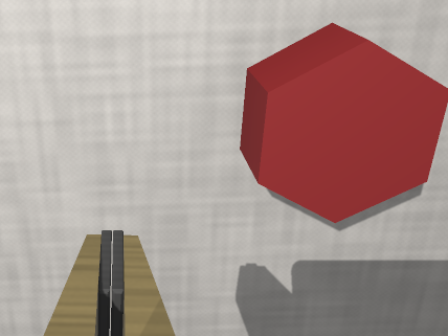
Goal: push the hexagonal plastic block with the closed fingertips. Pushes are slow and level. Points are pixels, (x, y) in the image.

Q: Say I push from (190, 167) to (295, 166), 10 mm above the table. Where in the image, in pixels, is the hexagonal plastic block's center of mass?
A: (333, 122)

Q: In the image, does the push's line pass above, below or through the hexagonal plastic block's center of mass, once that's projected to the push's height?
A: Below it

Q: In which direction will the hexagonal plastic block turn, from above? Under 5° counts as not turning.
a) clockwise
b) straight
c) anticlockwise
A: c
